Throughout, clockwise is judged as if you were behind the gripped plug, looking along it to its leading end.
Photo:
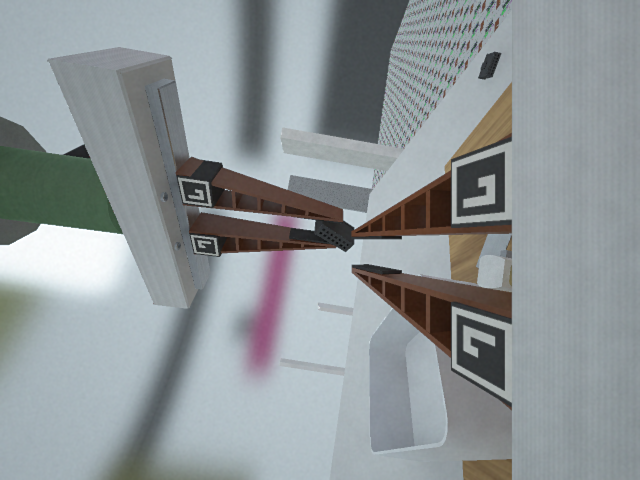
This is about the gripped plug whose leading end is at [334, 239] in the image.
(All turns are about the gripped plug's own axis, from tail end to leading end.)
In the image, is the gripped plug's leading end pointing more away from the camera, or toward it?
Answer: Toward
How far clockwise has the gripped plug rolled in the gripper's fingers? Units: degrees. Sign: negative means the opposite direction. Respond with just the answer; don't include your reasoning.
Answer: -28
